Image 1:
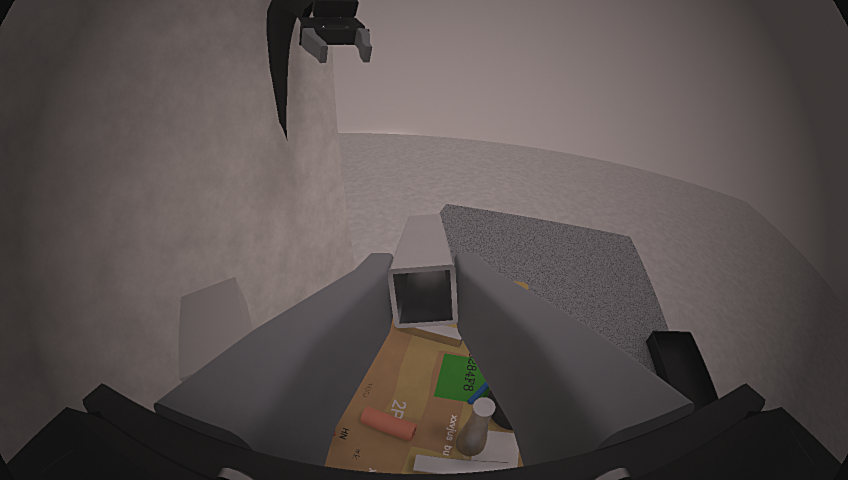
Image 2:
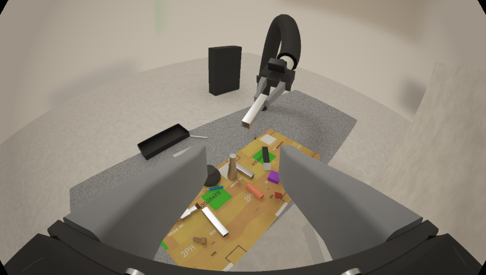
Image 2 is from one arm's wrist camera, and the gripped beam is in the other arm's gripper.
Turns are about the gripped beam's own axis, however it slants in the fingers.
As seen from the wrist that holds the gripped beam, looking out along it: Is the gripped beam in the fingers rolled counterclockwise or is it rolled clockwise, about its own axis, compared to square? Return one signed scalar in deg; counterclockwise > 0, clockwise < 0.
5

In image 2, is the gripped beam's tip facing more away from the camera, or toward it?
toward
